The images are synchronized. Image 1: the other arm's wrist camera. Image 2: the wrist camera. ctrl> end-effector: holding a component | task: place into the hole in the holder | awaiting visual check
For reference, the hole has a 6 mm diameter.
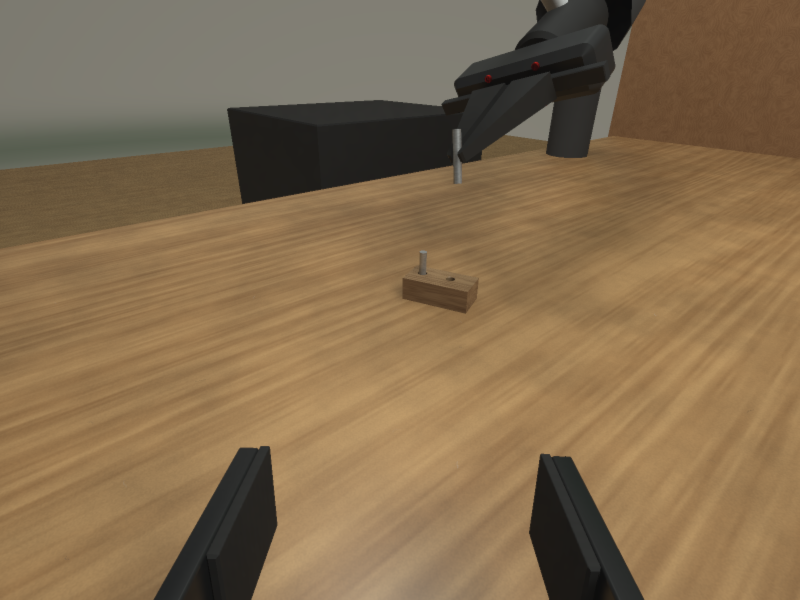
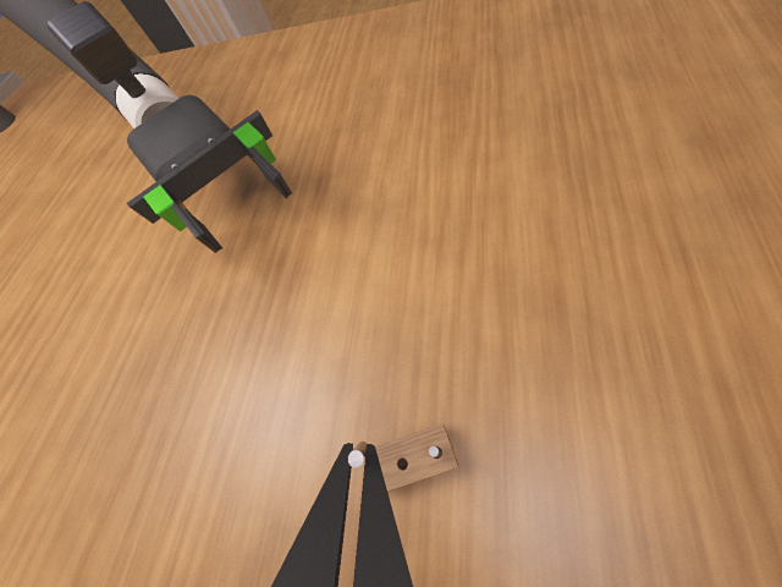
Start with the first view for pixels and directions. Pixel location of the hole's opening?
(450, 278)
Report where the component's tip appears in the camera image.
(457, 183)
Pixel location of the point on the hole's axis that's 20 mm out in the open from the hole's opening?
(452, 250)
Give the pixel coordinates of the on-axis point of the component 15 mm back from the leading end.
(457, 156)
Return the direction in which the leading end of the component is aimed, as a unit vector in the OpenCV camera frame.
[0.05, 0.97, 0.23]
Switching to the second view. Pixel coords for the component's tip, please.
(362, 447)
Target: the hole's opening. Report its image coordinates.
(402, 464)
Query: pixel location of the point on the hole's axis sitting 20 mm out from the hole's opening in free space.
(395, 463)
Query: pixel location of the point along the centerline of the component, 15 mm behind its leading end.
(359, 452)
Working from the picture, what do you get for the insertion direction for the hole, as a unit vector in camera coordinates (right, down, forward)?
[0.21, 0.45, 0.87]
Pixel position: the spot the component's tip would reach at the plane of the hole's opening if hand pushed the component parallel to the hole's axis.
(394, 453)
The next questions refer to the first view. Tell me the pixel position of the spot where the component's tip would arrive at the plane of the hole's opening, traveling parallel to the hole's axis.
(450, 283)
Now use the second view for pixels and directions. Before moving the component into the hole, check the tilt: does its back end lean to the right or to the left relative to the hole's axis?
Right
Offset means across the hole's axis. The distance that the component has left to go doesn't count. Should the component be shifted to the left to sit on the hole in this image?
No
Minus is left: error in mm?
-4.6 mm
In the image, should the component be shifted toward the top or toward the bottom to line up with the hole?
Toward the bottom
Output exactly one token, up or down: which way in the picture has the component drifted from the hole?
up
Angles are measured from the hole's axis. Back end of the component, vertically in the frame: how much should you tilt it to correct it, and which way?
8.6°, up
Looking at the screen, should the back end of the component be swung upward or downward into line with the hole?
upward
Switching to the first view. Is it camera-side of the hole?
Yes.
